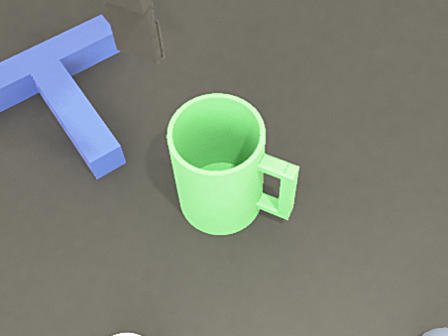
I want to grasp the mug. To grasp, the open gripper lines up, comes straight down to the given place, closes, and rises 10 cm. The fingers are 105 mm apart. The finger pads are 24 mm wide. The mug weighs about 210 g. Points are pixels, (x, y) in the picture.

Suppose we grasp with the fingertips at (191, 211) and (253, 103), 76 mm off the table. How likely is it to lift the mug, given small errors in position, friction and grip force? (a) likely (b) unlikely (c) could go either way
a
